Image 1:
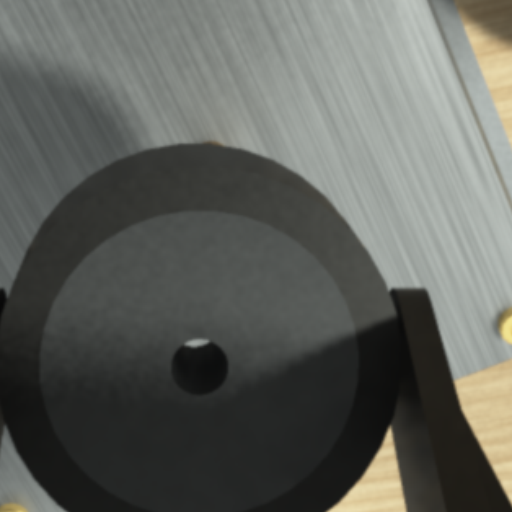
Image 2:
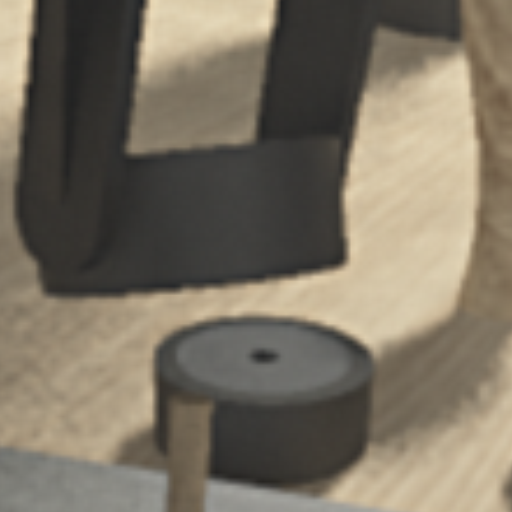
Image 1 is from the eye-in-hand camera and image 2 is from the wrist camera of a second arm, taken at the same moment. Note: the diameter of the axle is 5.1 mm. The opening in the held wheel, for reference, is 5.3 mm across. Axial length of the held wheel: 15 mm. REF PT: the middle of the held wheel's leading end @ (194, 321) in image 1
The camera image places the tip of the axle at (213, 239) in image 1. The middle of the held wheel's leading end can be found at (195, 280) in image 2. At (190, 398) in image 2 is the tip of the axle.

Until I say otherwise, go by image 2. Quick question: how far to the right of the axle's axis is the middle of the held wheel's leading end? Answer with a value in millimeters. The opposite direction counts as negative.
-0.2

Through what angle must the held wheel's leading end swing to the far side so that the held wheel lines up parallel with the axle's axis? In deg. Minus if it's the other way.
10

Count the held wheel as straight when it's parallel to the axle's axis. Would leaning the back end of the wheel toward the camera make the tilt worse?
No

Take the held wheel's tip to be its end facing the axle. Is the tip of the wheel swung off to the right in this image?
Yes.

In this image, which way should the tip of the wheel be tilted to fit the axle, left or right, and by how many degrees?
Left, 9 degrees

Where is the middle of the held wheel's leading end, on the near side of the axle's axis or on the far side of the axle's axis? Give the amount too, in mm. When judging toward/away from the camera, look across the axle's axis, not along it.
2.7 mm to the near side

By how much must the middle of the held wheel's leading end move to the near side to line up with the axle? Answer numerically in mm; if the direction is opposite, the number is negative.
-2.7
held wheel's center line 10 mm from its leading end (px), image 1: (197, 350)
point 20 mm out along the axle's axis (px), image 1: (215, 326)
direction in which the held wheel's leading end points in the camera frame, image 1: [-0.03, -0.17, 0.98]
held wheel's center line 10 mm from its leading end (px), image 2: (186, 197)
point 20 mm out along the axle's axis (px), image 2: (198, 242)
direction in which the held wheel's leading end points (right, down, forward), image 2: [0.11, 0.97, 0.22]
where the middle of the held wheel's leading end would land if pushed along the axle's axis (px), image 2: (189, 405)
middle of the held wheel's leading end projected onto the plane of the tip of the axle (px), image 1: (194, 252)

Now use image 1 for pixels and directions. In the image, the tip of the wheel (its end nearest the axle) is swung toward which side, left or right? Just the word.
left
